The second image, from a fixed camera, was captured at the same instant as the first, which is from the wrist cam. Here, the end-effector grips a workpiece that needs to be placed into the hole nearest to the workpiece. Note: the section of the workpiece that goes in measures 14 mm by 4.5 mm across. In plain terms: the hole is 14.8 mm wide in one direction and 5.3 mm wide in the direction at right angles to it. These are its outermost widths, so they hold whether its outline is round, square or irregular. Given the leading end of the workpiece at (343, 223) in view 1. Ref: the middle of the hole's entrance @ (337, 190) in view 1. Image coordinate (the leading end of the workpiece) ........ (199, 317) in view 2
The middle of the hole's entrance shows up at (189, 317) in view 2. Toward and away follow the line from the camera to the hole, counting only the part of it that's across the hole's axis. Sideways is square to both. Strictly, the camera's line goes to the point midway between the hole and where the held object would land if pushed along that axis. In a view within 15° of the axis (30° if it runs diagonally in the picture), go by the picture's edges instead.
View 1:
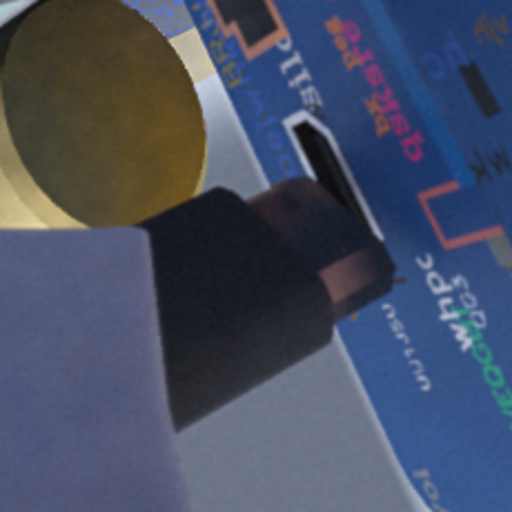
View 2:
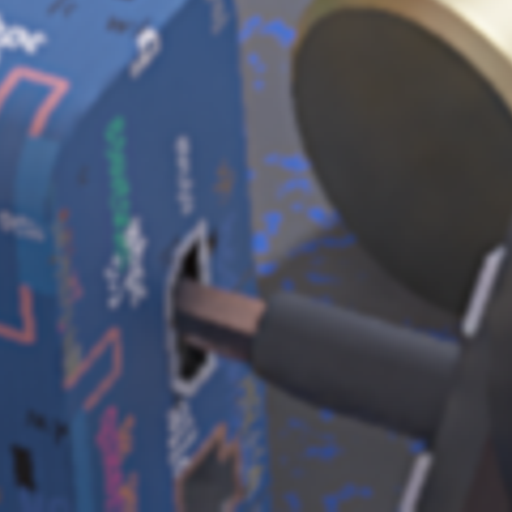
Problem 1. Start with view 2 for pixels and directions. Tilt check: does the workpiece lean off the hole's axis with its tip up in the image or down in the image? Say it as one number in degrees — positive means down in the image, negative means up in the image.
0

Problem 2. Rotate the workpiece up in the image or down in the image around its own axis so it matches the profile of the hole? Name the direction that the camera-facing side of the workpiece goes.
up

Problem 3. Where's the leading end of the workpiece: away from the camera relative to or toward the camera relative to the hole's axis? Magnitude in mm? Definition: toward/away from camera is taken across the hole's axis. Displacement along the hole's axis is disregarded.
toward, 3.6 mm

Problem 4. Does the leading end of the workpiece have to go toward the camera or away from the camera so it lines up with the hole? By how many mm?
away, 3.6 mm

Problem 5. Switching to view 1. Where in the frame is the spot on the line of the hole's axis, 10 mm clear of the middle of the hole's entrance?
(261, 229)

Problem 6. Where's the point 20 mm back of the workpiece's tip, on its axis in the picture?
(177, 309)

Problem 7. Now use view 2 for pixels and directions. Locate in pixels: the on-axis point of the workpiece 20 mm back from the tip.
(399, 381)

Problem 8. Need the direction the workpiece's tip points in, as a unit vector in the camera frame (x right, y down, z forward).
[-0.88, -0.22, 0.42]

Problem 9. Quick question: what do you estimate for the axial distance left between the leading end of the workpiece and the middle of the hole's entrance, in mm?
2.6 mm

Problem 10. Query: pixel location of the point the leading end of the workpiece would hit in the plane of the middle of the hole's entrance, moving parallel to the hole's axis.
(173, 309)

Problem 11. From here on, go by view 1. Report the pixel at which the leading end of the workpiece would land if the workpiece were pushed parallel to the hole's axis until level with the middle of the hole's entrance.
(363, 212)
